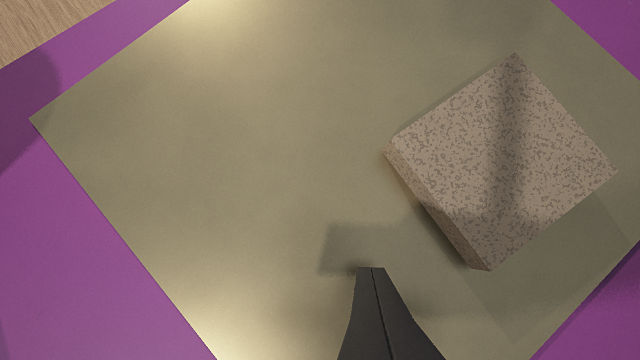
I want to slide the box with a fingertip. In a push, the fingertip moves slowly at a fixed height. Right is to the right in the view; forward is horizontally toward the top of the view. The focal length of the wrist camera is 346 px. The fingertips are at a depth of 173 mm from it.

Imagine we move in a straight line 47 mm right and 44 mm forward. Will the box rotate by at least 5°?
No

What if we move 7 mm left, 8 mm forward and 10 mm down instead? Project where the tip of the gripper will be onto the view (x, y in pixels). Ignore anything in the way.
[354, 255]

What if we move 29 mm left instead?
[312, 271]
